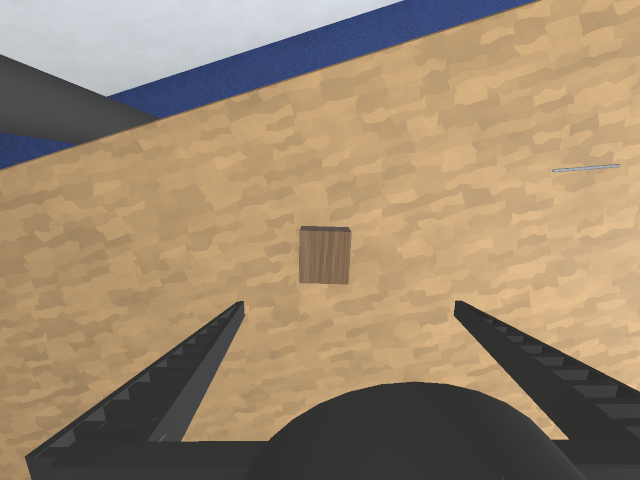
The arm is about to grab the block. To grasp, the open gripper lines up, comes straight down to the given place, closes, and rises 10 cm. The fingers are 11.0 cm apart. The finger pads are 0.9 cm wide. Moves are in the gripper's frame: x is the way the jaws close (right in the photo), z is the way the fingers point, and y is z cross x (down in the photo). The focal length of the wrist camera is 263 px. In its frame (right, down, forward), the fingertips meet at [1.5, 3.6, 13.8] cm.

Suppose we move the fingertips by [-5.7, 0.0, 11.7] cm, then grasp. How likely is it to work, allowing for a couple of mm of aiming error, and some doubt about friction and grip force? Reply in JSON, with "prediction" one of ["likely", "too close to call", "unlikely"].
{"prediction": "unlikely"}

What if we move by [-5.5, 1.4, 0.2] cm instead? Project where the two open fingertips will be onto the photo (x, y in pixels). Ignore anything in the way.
[145, 331] and [348, 330]

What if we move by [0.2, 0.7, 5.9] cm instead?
[268, 279] and [416, 279]
